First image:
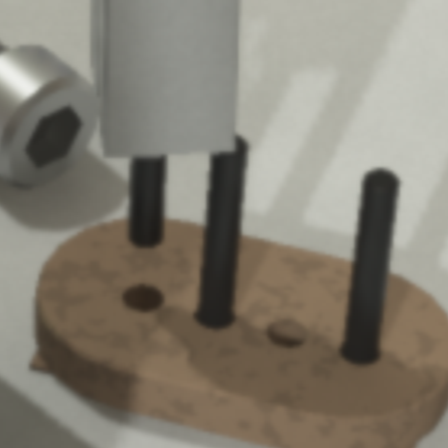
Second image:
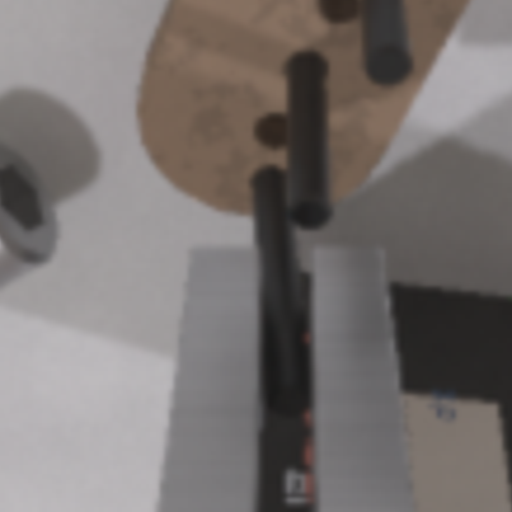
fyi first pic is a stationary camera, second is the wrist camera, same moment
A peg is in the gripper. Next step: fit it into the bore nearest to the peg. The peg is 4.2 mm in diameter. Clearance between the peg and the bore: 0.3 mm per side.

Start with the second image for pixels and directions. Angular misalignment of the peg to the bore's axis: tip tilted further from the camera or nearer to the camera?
nearer

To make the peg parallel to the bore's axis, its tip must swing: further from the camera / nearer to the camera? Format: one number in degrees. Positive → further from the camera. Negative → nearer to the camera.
+2
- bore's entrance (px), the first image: [143, 298]
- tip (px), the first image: [145, 238]
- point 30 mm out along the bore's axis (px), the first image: [158, 87]
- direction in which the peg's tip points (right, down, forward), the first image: [-0.02, 0.74, 0.67]
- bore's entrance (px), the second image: [275, 131]
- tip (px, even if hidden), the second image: [269, 178]
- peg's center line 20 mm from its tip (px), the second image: [282, 312]
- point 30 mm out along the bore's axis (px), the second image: [273, 318]
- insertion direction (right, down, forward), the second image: [0.00, -0.66, 0.75]
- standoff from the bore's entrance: 0.0083 m
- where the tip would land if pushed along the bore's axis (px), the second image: [270, 132]
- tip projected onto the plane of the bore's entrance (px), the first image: [141, 295]
